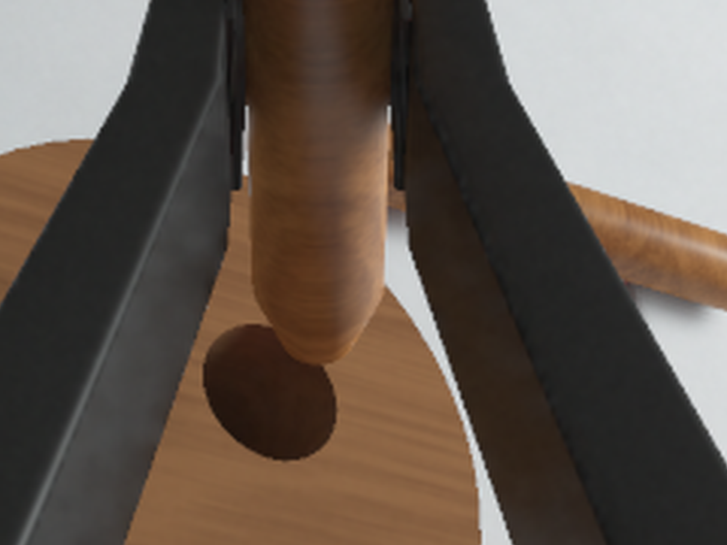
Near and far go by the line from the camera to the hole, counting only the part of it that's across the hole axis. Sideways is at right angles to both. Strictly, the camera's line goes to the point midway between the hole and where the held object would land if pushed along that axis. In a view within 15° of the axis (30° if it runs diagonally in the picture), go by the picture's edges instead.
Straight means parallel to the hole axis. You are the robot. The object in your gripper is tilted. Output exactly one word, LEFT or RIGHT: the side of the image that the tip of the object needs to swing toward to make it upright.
LEFT

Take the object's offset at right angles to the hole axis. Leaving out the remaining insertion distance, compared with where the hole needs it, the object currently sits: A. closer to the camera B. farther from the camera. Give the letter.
A

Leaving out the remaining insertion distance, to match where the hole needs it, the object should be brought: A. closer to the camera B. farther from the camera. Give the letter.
B

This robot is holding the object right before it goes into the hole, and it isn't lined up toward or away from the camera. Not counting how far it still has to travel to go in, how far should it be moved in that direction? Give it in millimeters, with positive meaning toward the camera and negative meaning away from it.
-1 mm
